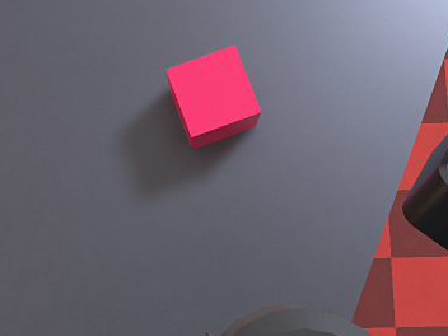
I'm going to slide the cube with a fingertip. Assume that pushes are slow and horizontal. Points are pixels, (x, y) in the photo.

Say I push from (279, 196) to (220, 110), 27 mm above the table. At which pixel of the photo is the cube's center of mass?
(212, 99)

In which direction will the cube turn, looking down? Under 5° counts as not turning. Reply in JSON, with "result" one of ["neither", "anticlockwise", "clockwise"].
{"result": "neither"}
